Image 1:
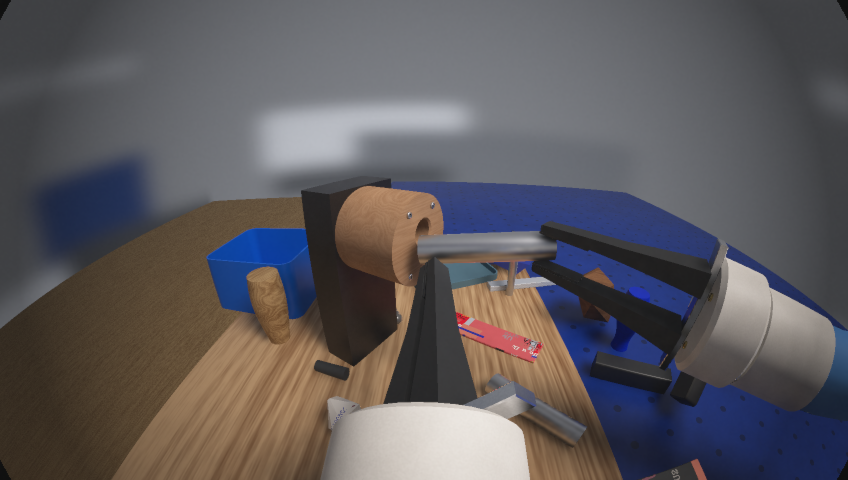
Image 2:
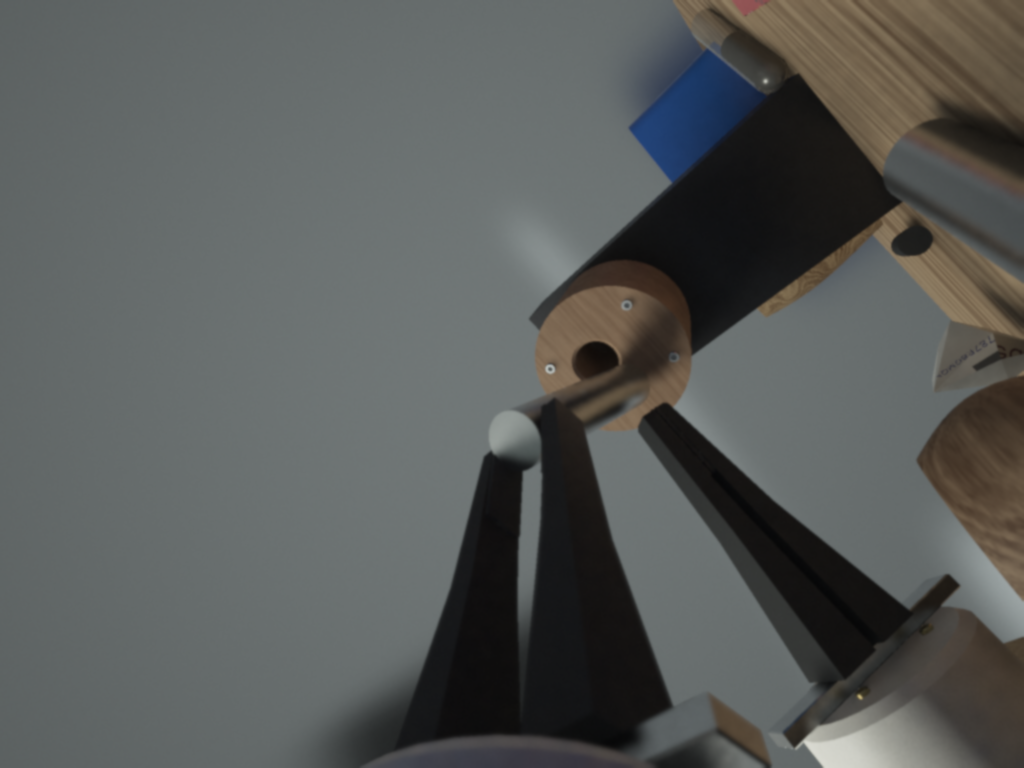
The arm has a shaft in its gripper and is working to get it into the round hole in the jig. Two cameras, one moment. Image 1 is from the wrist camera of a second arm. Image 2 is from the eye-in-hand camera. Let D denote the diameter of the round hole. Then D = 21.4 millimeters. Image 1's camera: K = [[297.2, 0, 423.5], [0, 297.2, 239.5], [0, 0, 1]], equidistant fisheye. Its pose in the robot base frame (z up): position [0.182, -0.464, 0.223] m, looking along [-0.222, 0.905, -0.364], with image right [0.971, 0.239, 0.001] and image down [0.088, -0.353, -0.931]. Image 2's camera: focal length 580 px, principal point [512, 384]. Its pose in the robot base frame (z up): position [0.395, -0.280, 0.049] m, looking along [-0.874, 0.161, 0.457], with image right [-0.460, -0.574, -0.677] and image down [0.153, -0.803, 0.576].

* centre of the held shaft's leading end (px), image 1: [420, 249]
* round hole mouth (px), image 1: [423, 232]
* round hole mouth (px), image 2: [596, 362]
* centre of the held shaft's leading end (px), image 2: [628, 385]
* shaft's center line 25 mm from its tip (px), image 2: [605, 396]
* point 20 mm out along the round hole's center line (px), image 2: [590, 378]
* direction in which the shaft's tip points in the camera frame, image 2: [0.56, -0.19, 0.81]
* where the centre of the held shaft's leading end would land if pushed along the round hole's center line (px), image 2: [629, 379]
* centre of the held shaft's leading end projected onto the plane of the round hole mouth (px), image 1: [411, 247]
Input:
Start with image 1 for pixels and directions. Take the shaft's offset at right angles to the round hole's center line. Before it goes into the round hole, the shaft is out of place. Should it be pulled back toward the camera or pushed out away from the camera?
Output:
Pushed out
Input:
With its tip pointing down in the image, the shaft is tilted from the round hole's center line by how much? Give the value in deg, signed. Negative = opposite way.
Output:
14
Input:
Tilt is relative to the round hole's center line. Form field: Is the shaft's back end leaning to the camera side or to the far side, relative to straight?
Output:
The back end leans 16° to the far side.
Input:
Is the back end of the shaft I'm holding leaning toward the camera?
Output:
No.
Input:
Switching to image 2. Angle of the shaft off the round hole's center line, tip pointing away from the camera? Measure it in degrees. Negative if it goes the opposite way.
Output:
6
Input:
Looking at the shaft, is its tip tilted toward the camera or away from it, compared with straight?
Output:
away
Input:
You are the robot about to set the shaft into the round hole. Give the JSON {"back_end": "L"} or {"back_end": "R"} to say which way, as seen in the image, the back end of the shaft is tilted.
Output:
{"back_end": "L"}
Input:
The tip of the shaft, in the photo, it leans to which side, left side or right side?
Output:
right
